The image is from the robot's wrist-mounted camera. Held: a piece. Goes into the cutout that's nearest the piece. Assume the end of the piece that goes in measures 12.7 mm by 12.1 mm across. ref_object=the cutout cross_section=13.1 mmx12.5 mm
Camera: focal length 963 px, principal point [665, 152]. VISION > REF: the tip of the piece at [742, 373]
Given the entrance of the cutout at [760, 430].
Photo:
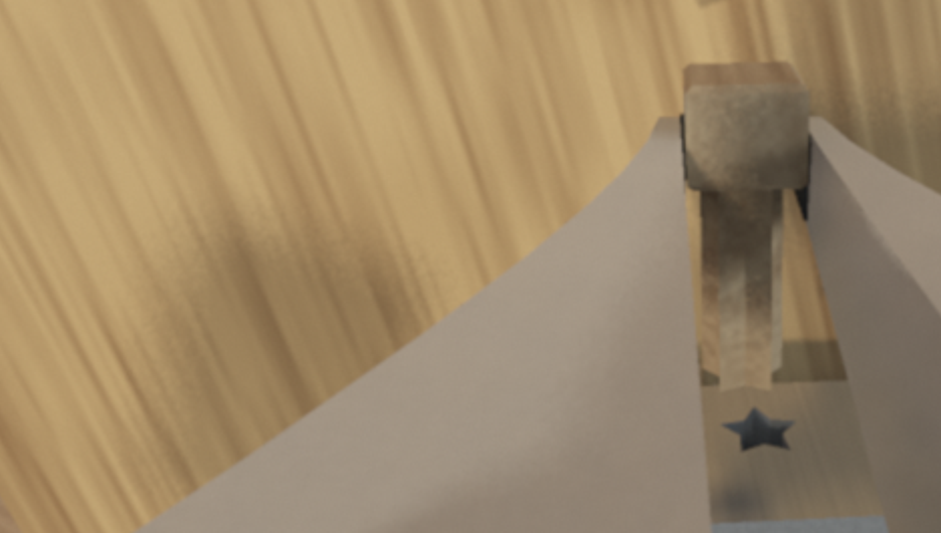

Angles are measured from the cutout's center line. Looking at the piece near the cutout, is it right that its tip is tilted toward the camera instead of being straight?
Yes
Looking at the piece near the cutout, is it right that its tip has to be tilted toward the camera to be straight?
No
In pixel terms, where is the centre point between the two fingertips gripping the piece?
[738, 149]
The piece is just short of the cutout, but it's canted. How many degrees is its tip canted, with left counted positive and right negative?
-2°
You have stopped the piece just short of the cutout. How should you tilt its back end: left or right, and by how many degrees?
Right, 2°
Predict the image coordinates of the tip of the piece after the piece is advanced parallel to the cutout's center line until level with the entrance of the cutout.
[740, 439]
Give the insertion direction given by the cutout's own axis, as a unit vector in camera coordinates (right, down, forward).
[0.00, 0.94, 0.33]
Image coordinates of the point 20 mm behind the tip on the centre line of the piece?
[742, 256]
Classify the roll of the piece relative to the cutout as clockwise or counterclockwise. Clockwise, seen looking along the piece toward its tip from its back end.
Clockwise
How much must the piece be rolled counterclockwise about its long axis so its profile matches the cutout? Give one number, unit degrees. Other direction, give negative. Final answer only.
4
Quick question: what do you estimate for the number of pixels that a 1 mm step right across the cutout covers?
6.1
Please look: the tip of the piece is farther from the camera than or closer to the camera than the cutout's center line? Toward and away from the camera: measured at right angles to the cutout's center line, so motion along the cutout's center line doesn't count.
Closer
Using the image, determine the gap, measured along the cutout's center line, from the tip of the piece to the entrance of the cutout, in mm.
12
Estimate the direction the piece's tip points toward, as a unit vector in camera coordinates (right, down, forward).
[0.02, 0.96, 0.29]
